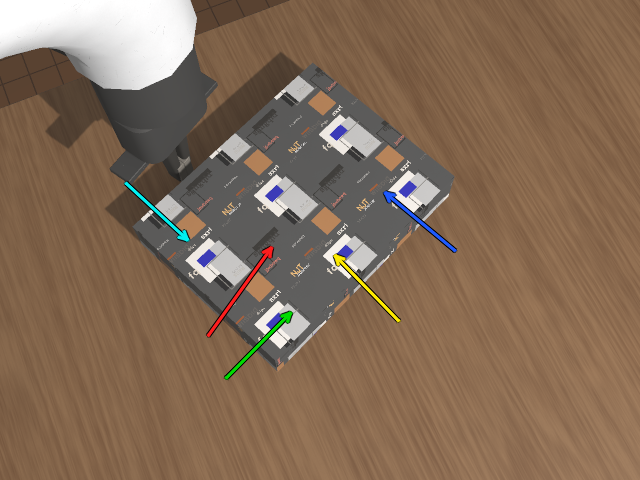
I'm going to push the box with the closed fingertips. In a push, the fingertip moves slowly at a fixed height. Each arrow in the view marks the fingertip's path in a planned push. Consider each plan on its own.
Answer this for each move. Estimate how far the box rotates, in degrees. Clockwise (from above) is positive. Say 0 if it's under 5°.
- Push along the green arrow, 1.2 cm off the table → -11
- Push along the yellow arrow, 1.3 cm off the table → 0
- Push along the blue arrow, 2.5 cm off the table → -13
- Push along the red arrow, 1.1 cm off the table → 0
